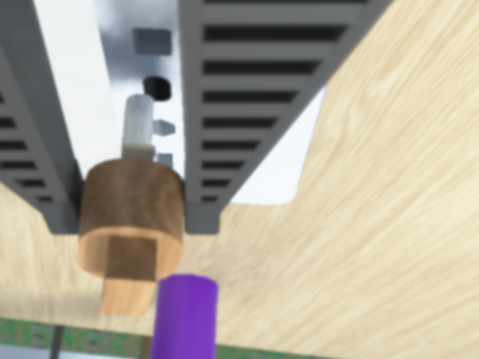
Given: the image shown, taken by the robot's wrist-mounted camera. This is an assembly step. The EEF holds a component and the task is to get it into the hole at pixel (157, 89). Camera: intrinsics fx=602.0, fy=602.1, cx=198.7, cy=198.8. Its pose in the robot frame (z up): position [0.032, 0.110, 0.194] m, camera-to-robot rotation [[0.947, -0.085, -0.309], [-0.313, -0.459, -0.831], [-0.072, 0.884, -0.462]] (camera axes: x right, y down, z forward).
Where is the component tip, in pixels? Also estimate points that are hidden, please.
(138, 107)

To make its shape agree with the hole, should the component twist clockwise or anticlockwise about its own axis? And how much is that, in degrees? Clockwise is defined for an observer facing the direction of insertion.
Anticlockwise, 11°

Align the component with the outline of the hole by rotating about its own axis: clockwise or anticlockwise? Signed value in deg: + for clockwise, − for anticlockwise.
-11

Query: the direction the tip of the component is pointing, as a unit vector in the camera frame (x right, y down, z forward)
[0.00, -0.86, 0.51]

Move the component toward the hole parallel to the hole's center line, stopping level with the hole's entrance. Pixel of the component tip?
(144, 71)

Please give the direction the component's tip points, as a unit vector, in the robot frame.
[-0.09, -0.03, -1.00]

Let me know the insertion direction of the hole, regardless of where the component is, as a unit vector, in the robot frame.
[0.00, 0.00, -1.00]

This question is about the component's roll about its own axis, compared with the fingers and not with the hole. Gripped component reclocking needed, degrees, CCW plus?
+11°

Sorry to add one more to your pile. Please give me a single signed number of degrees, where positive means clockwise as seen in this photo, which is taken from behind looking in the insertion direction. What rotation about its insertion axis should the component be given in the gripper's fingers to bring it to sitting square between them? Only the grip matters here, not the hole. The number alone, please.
-11

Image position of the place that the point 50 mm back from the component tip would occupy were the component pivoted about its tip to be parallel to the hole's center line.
(113, 283)

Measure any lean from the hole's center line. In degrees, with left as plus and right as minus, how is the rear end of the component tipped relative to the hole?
-4°

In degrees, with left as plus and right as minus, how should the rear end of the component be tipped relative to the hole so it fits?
+4°

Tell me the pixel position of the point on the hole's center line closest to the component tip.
(152, 124)

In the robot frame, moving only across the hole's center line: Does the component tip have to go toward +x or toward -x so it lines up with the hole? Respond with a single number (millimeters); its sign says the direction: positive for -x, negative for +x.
-1

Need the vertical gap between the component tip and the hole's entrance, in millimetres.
12 mm

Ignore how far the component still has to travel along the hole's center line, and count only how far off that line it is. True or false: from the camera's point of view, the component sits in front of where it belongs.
True

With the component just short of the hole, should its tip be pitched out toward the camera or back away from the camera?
Out toward the camera

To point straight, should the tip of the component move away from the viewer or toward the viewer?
toward
